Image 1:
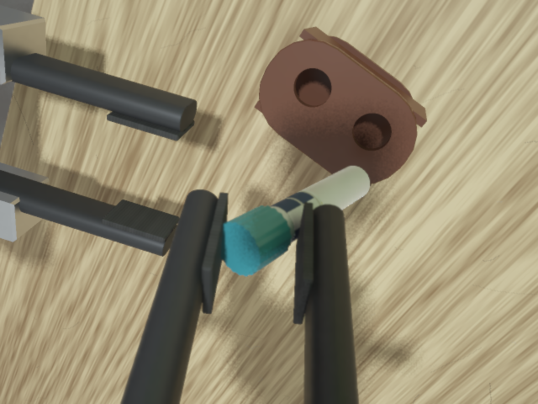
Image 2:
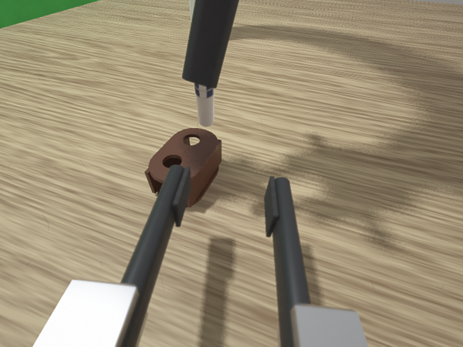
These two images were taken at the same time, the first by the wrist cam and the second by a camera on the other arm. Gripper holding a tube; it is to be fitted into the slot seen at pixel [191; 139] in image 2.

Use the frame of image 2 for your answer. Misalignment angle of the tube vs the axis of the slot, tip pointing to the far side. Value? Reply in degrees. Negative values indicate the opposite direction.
22
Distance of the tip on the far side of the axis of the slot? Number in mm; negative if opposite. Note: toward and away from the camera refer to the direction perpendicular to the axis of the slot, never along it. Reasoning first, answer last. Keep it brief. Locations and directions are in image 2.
Image 2: tip at (206, 120), slot at (191, 139)
Image 1: tip at (355, 181), slot at (371, 132)
Let g be the gap along the axis, d the offset away from image 2's camera, and s the offset to the right in image 2
s ≈ 12.8 mm
In image 2 it looks 12.3 mm out along the axis: 0.78 g + 0.62 d - 0.03 s = 12.3
In image 1 it looks -0.3 mm across the axis (right is positive): 0.98 d + 0.18 s = -0.3
Solving: g = 18.4 mm, d = -2.7 mm
Answer: -2.7
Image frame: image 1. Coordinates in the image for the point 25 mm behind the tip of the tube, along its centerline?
(317, 203)
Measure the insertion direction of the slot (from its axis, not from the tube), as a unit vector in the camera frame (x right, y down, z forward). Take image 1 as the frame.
[0.28, -0.38, 0.88]
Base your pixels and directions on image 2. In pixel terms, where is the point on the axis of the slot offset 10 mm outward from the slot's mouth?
(189, 129)
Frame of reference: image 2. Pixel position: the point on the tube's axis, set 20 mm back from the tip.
(205, 103)
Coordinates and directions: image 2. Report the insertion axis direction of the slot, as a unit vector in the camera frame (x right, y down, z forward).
[-0.02, 0.68, 0.74]
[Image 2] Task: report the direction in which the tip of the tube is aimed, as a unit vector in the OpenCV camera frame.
[-0.07, 0.36, 0.93]
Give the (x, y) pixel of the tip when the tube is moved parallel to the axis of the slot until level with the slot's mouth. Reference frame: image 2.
(207, 140)
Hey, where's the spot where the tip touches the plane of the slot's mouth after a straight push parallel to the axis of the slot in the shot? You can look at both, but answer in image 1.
(361, 164)
